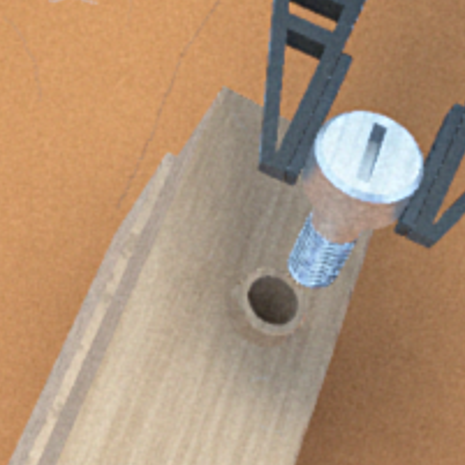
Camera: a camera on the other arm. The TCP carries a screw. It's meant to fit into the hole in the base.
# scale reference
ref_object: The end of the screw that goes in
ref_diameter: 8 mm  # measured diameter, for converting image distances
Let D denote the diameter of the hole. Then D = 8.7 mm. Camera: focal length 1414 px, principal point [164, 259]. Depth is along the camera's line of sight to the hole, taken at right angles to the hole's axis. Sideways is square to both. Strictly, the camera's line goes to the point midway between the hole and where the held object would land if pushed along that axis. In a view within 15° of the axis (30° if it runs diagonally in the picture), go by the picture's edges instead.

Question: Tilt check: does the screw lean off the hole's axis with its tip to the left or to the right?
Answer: right
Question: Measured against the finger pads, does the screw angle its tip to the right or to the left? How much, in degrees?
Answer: 0°
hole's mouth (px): [273, 300]
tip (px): [312, 268]
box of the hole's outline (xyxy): [247, 275, 298, 325]
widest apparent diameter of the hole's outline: 55 px
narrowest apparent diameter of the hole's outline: 45 px
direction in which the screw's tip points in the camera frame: [-0.18, 0.53, 0.83]
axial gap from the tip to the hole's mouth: 1.4 cm
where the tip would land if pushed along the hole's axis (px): [277, 305]
